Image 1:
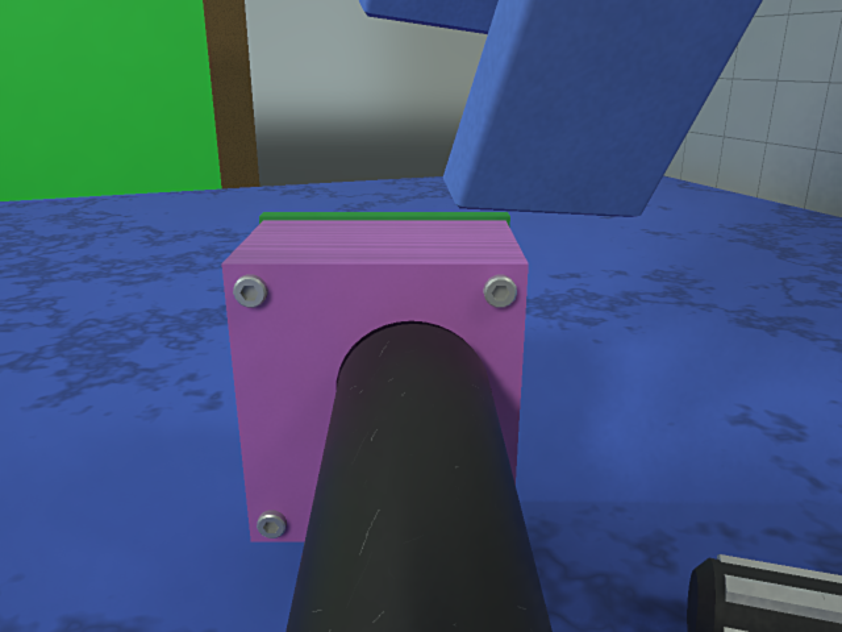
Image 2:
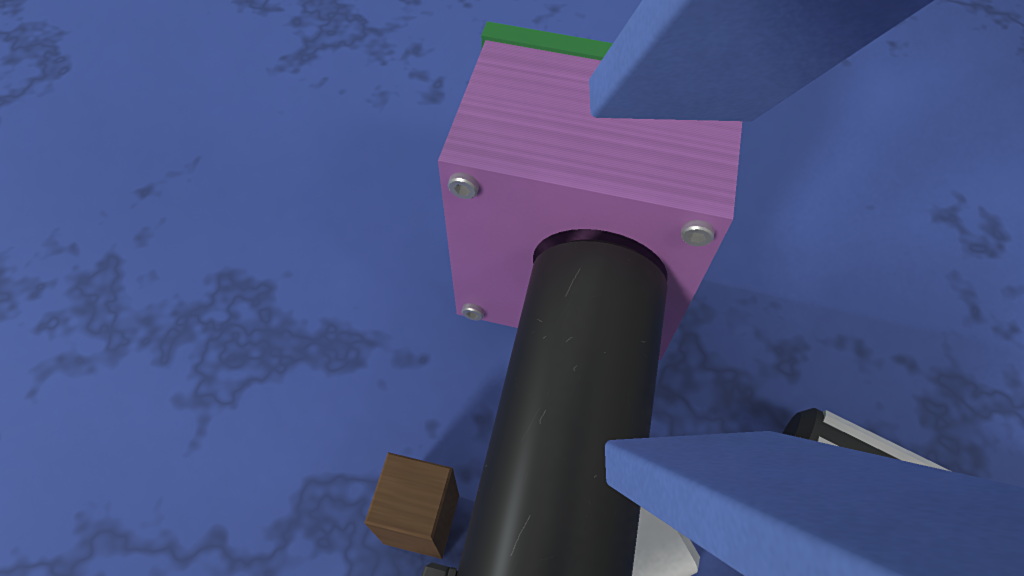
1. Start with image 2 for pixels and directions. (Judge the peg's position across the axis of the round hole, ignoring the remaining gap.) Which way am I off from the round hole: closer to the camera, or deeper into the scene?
Closer to the camera.
